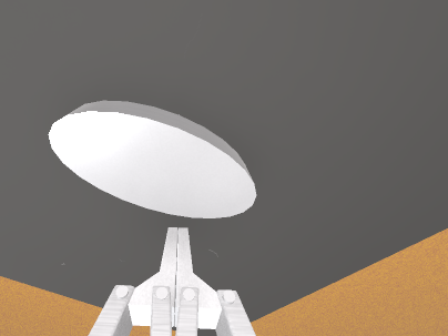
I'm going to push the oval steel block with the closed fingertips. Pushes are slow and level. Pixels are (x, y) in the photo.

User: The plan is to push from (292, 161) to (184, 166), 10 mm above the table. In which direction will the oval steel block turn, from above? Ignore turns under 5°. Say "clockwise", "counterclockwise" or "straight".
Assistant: clockwise
